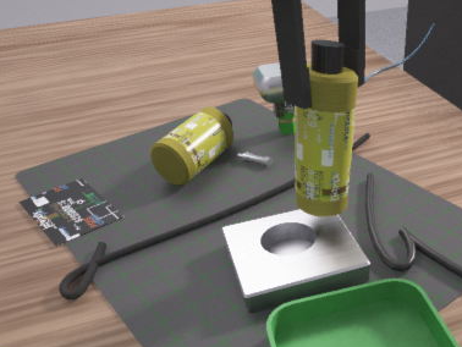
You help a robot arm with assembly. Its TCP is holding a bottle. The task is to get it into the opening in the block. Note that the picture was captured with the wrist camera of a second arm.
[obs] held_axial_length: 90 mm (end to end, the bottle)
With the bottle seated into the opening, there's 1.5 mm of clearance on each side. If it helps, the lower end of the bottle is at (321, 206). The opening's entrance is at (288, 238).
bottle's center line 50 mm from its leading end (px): (324, 126)
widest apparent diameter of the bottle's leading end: 45 px
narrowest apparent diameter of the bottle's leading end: 21 px
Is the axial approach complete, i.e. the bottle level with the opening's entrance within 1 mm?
no
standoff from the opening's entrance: 11.0 mm
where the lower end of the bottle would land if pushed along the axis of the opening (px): (322, 220)
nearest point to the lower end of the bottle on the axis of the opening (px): (285, 224)
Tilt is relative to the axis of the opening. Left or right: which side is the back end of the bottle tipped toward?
Right
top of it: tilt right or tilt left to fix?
left
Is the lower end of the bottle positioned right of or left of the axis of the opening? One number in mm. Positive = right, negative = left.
25.5
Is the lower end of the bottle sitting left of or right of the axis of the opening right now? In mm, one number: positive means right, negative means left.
25.5
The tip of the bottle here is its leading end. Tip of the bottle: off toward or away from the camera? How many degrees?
Toward, 5°
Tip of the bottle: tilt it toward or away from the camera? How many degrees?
Away, 5°
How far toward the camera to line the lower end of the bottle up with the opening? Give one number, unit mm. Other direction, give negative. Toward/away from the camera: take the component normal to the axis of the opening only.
17.5
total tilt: 9°
